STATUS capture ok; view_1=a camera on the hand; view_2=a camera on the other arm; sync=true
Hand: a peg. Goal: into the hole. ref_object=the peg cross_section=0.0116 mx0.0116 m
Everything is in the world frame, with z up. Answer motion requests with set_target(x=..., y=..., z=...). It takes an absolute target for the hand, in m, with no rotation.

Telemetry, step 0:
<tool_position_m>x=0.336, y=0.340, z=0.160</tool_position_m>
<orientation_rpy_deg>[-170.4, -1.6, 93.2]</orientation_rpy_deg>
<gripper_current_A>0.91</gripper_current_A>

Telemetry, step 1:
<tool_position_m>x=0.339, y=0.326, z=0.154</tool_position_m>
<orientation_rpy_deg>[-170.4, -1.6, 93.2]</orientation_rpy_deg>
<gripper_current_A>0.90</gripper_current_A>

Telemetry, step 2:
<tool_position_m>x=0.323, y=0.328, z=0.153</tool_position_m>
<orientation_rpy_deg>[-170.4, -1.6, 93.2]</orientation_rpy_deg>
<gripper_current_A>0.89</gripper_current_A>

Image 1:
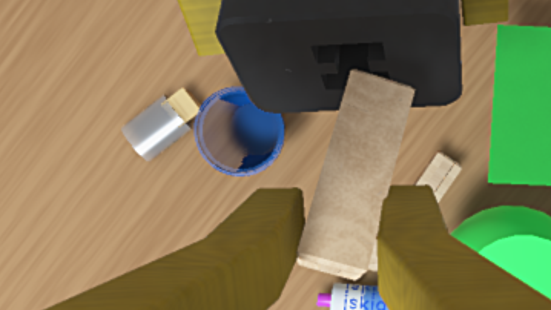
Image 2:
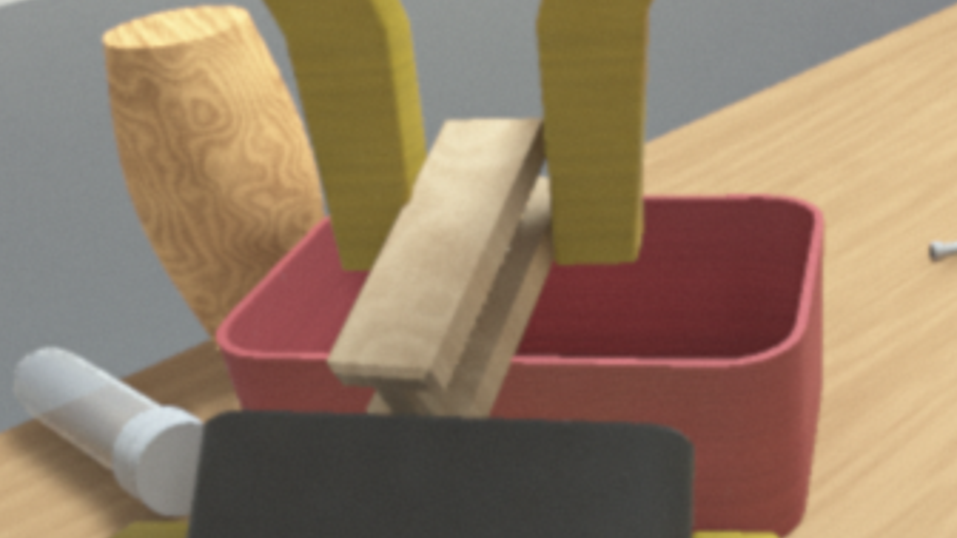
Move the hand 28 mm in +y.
set_target(x=0.323, y=0.356, z=0.153)

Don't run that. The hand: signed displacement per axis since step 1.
x=-0.016, y=0.002, z=-0.001
